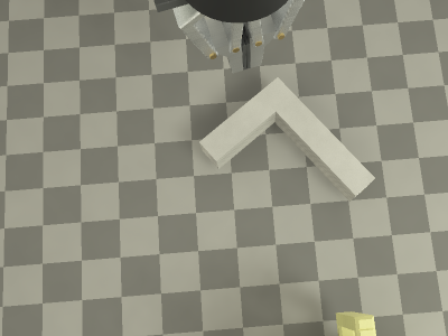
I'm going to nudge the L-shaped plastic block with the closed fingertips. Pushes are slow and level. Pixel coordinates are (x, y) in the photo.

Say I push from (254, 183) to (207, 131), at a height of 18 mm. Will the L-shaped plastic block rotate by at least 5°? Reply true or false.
true
